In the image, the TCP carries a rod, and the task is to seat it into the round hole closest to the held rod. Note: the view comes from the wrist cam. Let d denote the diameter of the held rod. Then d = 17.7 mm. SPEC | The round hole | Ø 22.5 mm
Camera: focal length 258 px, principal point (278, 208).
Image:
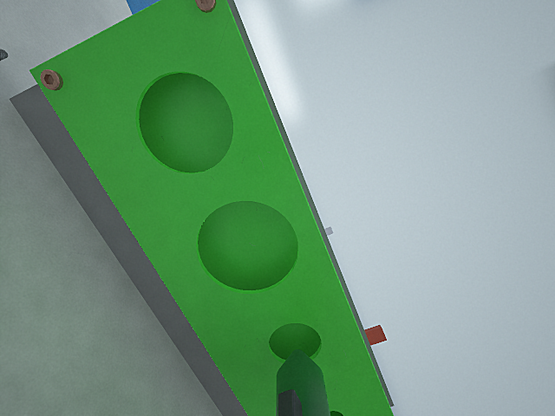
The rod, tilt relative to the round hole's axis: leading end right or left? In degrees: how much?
right, 0.1 degrees
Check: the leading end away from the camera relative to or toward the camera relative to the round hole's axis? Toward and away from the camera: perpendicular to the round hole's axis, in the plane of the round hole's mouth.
away
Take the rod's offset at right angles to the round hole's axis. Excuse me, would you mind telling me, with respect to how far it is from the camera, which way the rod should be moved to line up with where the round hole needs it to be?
Nearer the camera
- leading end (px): (297, 354)
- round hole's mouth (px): (295, 344)
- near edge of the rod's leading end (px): (297, 349)
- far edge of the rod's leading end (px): (298, 359)
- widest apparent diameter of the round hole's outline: 53 px
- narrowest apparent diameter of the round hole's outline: 42 px
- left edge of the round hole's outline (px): (268, 346)
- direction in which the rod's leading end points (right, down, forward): [0.00, -0.29, 0.96]
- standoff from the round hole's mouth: 3.0 mm
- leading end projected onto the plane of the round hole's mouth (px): (297, 348)
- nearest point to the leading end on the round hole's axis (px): (295, 350)
